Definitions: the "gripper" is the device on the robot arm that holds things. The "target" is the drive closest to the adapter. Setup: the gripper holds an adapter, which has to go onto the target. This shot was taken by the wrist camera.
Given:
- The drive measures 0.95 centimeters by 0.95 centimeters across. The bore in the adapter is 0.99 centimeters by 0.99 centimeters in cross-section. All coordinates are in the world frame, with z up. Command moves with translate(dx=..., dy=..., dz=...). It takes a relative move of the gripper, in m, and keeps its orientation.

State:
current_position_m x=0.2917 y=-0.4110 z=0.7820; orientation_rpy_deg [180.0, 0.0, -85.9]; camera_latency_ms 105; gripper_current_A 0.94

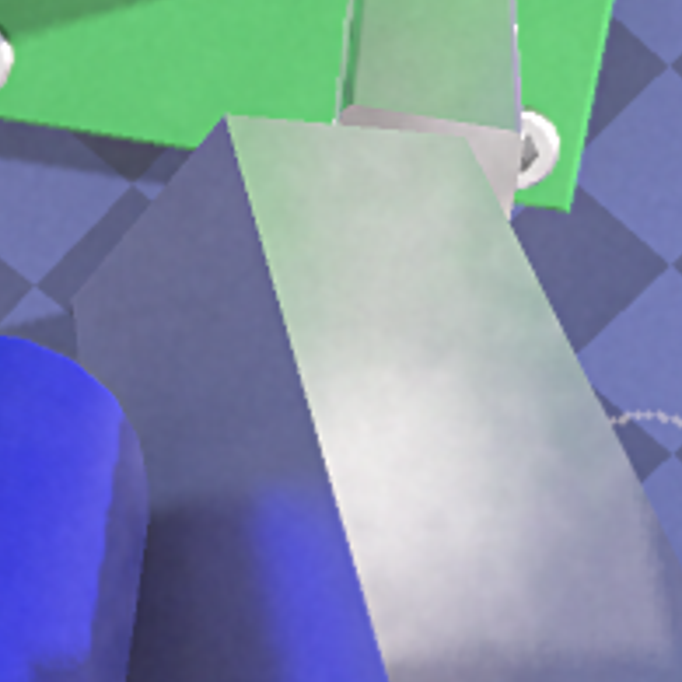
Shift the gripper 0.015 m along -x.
translate(dx=-0.0150, dy=0.0000, dz=0.0000)
